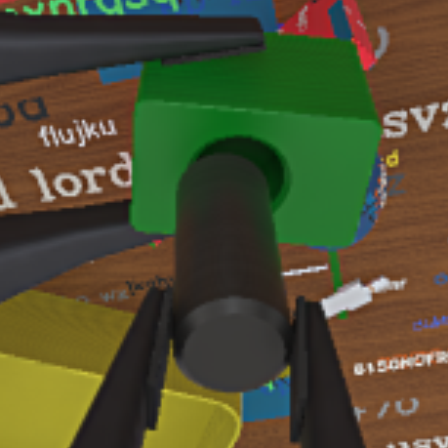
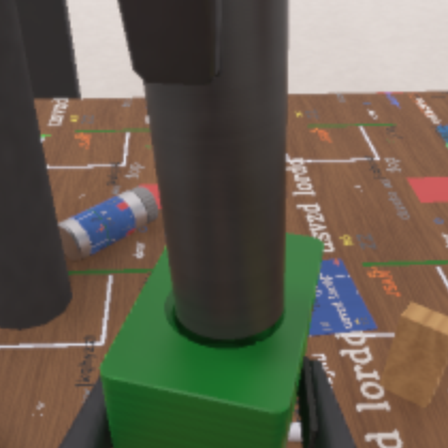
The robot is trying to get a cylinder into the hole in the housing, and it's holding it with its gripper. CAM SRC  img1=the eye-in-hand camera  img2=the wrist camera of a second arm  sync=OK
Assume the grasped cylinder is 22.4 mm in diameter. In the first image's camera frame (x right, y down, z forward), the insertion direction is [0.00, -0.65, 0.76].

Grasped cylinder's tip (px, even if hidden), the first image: (222, 192)
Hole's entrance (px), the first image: (237, 181)
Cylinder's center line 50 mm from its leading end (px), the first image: (231, 316)
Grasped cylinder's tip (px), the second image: (230, 310)
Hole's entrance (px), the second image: (224, 306)
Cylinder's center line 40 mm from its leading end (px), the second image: (217, 116)
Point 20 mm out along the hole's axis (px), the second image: (227, 226)
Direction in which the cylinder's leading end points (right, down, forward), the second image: [0.08, 0.75, 0.65]
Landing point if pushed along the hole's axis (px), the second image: (229, 319)
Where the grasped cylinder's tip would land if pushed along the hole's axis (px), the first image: (222, 186)

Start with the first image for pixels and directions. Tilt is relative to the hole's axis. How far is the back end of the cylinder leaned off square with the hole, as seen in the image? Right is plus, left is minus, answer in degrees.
2.1°

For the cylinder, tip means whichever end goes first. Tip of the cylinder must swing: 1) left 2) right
2

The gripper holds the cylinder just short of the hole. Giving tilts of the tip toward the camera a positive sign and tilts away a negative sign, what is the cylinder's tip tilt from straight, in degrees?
-5.2°

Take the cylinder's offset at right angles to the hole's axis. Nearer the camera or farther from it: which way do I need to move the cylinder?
Nearer the camera.

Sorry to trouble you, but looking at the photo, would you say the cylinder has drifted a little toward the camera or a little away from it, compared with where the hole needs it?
away

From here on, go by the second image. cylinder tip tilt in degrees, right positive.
5.0
